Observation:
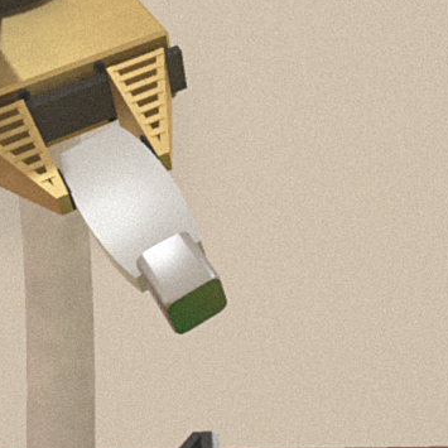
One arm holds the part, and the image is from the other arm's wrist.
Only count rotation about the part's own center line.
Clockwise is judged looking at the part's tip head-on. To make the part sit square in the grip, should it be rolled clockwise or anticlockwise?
clockwise
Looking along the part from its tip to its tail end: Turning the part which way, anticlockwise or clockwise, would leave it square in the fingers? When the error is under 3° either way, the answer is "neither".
clockwise
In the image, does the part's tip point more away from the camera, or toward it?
toward
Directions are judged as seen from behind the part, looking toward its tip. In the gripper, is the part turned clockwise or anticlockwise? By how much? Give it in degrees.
6.7° clockwise
